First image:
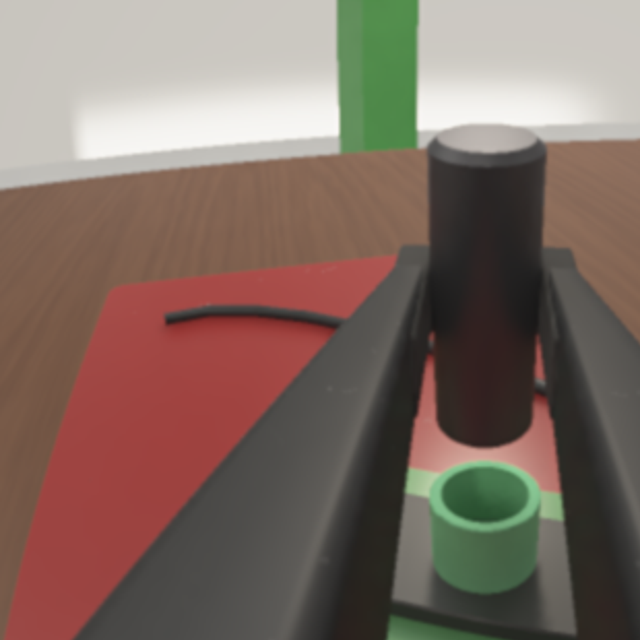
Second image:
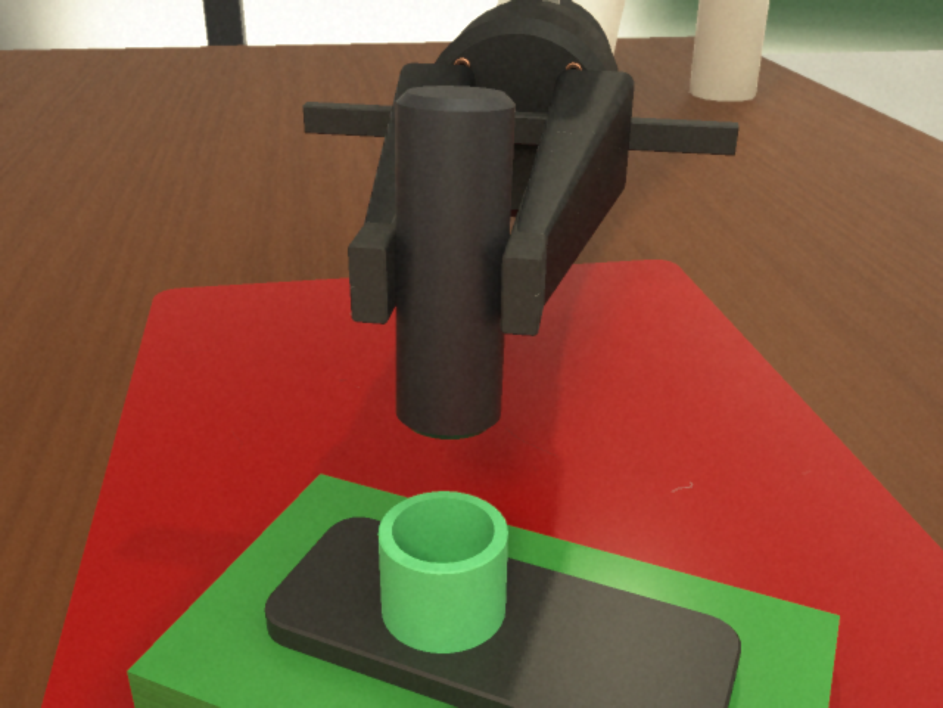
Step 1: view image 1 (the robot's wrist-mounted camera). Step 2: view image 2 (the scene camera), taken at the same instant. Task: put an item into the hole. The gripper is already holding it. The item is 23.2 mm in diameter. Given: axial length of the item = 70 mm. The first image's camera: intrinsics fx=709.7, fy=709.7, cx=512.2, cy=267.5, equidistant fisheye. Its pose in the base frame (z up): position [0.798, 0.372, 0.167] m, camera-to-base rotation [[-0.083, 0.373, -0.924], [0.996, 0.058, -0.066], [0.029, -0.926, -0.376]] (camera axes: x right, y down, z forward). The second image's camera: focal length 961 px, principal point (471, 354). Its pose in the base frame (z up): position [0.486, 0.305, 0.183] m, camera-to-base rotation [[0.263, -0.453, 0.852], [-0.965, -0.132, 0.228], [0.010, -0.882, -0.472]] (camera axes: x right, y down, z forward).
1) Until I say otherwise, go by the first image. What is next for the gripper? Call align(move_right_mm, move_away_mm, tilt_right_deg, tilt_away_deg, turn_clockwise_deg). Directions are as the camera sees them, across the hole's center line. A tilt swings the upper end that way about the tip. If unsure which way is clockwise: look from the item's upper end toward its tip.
align(0.4, 4.9, 0, 6, 0)
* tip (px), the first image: (484, 422)
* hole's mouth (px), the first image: (485, 493)
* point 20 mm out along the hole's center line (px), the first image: (485, 432)
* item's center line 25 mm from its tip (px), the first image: (484, 335)
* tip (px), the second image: (448, 419)
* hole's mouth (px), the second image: (443, 529)
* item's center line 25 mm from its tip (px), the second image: (450, 312)
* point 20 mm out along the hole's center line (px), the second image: (442, 456)
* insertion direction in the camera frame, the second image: [-0.01, 0.88, 0.47]
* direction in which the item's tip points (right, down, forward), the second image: [-0.03, 0.92, 0.38]
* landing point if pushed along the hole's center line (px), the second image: (448, 516)
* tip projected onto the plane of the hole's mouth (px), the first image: (483, 505)
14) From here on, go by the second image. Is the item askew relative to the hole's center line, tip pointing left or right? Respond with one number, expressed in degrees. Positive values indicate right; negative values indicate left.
-1.3
